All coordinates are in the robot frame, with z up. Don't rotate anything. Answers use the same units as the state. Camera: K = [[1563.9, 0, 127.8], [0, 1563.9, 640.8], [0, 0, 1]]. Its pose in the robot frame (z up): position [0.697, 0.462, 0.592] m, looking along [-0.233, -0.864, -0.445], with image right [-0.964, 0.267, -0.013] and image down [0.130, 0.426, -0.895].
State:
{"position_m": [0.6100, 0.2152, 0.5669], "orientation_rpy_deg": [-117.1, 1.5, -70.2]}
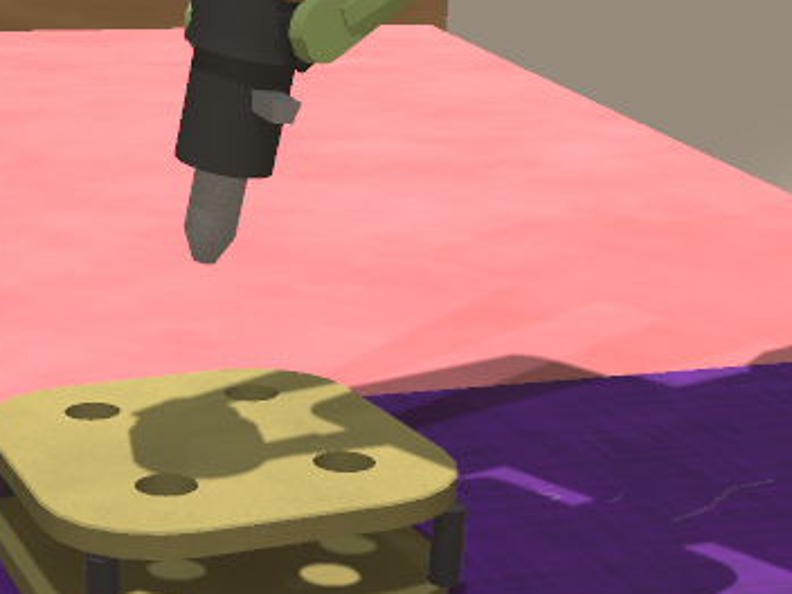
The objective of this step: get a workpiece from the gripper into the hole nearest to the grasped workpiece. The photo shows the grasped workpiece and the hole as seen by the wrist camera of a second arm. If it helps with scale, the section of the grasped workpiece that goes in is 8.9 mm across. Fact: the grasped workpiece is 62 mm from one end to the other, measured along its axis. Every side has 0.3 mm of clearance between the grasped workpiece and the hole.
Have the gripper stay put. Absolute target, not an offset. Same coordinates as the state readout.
[0.6100, 0.2152, 0.5669]
